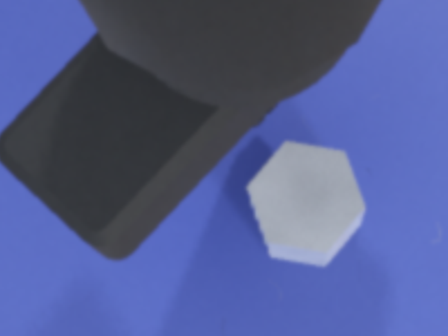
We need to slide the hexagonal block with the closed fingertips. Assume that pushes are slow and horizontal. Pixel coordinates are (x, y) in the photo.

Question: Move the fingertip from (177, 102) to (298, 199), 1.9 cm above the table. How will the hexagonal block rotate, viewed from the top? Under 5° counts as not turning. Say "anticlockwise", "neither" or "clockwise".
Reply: neither
